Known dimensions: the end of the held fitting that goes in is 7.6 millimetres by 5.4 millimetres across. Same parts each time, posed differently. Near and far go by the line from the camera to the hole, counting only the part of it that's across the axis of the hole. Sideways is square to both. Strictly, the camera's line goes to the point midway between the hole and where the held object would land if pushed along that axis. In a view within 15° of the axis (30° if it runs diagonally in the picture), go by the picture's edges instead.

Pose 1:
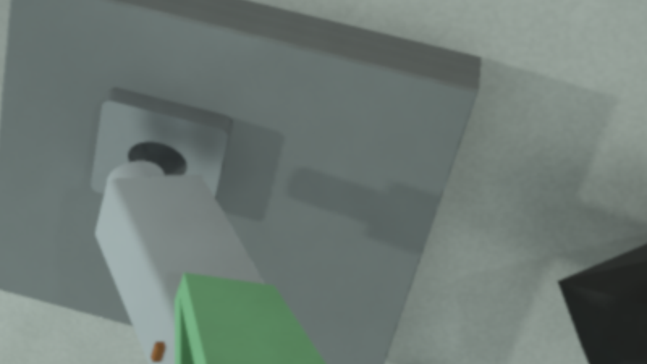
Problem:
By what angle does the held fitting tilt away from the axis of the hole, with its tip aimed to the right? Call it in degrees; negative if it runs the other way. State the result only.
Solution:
-33
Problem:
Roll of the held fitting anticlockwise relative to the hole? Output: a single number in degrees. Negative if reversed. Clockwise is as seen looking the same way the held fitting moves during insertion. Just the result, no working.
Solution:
-4
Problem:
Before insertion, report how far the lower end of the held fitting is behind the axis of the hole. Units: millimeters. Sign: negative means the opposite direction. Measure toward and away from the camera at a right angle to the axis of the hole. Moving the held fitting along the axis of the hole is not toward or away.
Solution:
-0.9
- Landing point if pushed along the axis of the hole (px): [146, 150]
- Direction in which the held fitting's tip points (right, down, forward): [-0.32, -0.66, 0.68]

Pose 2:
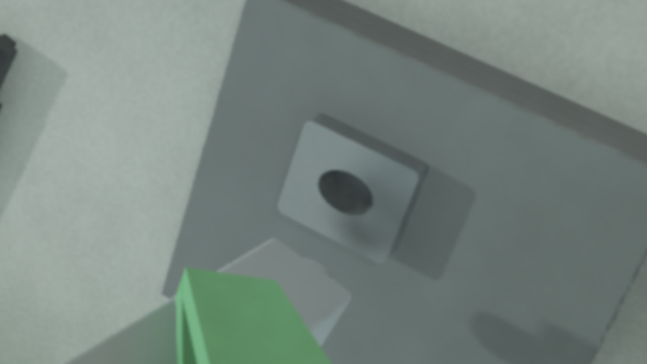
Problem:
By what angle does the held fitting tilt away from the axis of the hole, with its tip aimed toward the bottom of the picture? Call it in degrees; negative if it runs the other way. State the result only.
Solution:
3
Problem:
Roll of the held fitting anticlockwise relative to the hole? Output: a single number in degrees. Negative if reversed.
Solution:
-9
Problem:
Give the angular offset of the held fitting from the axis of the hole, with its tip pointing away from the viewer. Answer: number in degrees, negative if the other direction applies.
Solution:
6
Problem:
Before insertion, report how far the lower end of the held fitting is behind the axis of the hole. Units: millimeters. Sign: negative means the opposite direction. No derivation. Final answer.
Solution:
7.6
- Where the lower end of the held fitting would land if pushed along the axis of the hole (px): [337, 257]
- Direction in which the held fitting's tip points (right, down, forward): [0.50, -0.26, 0.83]

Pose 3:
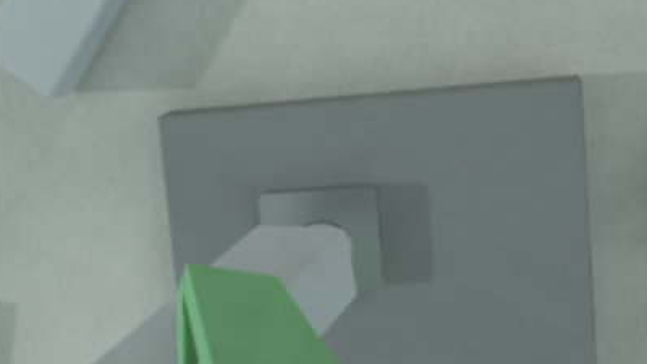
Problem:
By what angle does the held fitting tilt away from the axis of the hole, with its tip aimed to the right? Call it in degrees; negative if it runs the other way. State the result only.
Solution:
19
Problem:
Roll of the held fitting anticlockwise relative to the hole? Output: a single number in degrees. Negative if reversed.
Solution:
1
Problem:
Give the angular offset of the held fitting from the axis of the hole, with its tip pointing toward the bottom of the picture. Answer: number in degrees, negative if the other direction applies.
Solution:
-15
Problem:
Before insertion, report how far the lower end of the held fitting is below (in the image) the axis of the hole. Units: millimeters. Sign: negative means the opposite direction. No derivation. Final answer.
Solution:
-3.8
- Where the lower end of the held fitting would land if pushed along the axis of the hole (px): [340, 215]
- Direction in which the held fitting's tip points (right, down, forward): [0.53, -0.41, 0.74]

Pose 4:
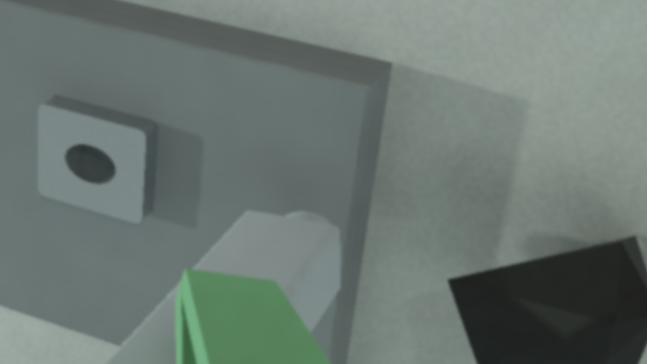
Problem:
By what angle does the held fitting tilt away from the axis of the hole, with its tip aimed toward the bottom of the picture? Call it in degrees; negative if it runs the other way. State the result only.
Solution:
-1
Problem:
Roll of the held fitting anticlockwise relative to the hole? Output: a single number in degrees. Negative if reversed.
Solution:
7
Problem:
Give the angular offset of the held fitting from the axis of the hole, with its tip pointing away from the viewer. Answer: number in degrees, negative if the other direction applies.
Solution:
-2
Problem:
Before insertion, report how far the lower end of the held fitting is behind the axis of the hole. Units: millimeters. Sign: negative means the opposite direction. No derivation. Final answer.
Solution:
-19.1
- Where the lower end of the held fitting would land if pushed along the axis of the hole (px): [312, 224]
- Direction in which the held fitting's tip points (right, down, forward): [0.46, -0.47, 0.75]

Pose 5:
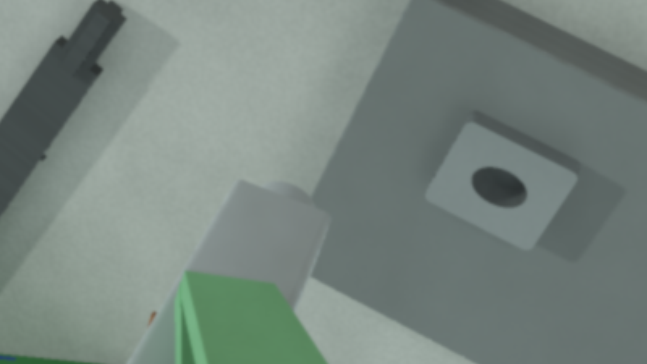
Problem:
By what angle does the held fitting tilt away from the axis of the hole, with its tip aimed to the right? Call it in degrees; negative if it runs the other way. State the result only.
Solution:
-3
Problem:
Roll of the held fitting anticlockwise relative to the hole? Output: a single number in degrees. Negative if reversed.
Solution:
6
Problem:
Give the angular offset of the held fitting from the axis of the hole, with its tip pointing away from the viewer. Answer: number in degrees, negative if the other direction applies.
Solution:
-3
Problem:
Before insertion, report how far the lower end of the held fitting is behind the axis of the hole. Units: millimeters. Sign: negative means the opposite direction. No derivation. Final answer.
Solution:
-0.1
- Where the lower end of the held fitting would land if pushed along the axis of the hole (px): [338, 114]
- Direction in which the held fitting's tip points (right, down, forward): [0.35, -0.57, 0.75]

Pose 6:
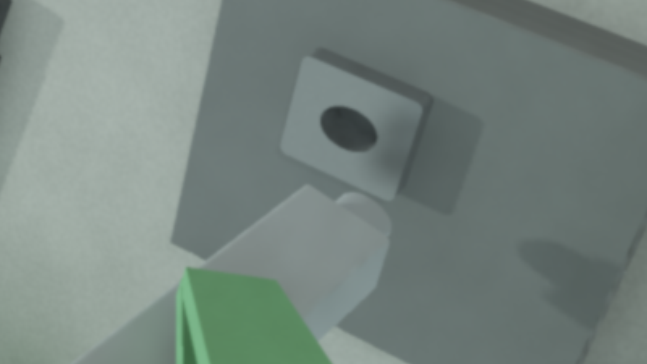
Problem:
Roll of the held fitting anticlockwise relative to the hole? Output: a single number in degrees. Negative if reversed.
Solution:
-4
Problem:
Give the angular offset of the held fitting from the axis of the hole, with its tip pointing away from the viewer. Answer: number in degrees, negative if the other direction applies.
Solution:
-14
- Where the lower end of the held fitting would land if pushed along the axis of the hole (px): [390, 190]
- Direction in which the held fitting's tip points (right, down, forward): [0.67, -0.50, 0.54]

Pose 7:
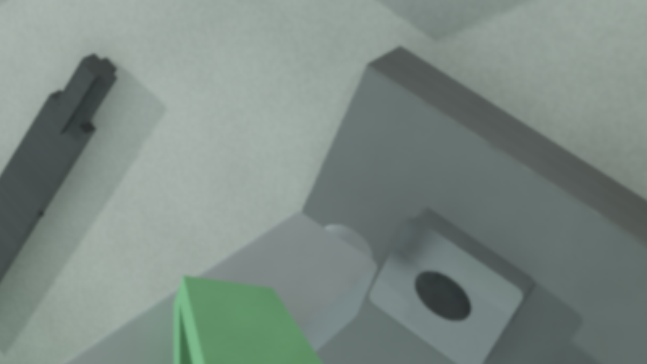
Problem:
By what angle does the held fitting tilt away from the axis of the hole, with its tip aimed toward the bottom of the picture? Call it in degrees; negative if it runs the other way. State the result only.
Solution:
-1
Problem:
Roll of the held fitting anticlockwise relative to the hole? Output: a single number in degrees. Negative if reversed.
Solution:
2
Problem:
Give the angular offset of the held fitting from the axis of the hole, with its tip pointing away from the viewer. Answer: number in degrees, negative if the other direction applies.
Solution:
-2
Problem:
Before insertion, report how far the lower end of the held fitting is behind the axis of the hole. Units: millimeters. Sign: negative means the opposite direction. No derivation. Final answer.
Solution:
4.5
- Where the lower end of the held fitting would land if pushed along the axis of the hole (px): [358, 239]
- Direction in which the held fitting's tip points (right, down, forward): [0.62, -0.38, 0.68]

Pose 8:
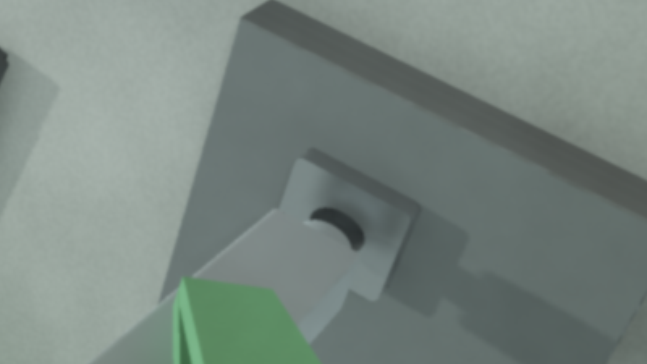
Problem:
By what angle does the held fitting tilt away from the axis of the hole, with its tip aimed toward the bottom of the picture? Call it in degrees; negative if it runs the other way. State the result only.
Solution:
0
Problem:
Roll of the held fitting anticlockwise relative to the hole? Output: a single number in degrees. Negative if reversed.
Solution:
0
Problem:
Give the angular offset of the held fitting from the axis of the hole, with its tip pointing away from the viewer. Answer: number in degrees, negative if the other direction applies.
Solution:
0
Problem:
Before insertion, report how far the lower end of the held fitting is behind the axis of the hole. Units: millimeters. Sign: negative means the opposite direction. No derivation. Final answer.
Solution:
0.0
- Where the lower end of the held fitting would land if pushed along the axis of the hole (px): [336, 230]
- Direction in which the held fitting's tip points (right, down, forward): [0.53, -0.41, 0.74]
